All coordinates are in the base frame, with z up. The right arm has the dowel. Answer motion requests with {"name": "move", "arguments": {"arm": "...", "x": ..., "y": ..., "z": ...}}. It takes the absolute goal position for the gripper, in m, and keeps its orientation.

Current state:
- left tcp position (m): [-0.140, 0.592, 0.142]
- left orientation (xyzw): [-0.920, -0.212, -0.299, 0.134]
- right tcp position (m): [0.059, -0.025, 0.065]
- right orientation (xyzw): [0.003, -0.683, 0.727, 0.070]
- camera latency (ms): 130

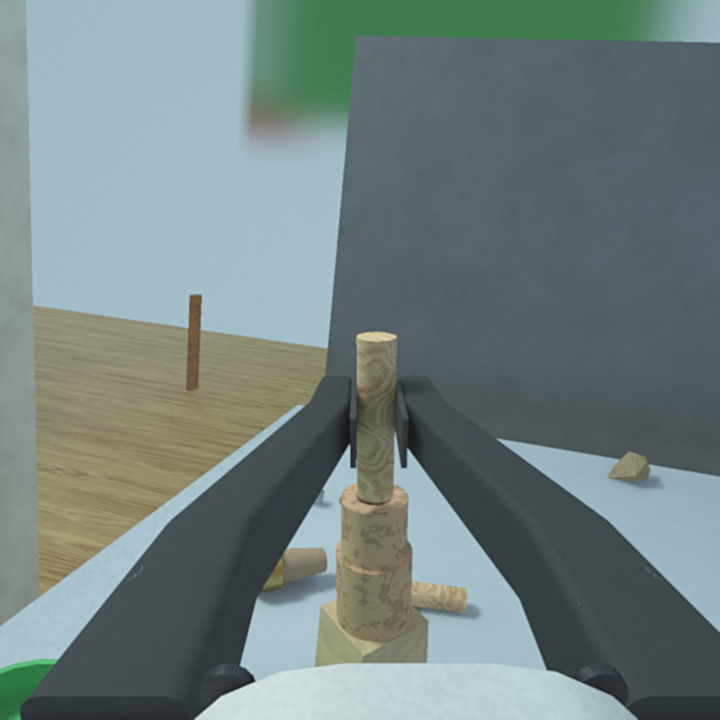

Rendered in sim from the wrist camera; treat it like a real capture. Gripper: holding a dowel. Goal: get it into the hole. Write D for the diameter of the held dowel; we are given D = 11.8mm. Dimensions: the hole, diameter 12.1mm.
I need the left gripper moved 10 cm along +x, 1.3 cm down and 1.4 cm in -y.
{"name": "move", "arguments": {"arm": "left", "x": -0.040, "y": 0.578, "z": 0.129}}

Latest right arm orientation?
[0.003, -0.683, 0.727, 0.070]
